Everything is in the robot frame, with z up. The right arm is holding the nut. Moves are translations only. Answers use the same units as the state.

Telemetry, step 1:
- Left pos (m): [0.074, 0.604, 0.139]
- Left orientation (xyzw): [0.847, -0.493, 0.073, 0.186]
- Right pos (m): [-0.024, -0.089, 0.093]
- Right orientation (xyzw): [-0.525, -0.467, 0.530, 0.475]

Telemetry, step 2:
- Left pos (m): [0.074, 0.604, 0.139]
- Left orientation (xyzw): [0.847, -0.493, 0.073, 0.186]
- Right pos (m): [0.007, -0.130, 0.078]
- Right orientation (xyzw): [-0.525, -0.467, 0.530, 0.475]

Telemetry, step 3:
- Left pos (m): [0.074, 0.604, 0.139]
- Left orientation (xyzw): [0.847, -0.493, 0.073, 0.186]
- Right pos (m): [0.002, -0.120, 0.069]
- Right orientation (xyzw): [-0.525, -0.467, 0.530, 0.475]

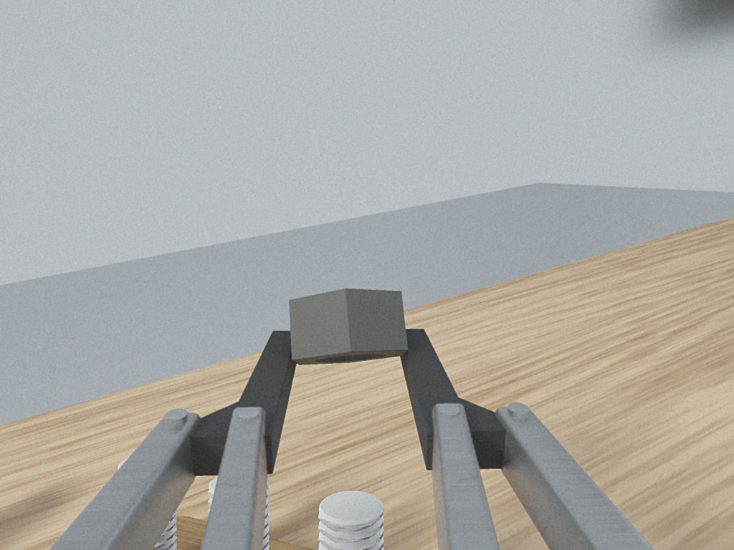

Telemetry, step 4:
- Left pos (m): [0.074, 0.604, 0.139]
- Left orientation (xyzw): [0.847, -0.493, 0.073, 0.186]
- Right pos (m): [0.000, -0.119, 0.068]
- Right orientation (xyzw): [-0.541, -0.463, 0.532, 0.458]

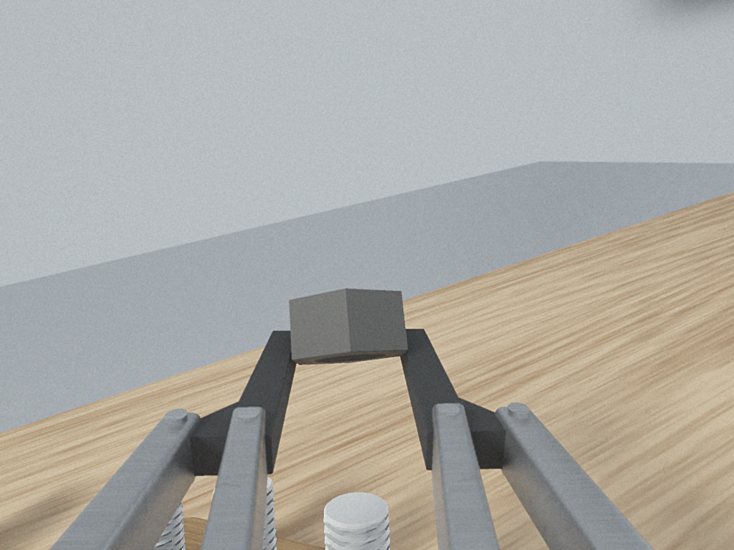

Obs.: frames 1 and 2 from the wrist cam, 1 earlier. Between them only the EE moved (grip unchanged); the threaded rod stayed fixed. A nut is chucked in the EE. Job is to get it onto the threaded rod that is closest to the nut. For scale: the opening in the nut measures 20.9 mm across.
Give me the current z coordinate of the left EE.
0.139 m
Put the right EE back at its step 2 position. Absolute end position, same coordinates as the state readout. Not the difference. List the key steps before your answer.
Now at [0.000, -0.119, 0.068]
Move by [0.007, -0.011, 0.010]
x: 0.000 + 0.007 = 0.007
y: -0.119 - 0.011 = -0.130
z: 0.068 + 0.010 = 0.078
Final answer: [0.007, -0.130, 0.078]
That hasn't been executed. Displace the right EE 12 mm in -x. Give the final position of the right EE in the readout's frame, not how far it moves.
[-0.012, -0.119, 0.068]
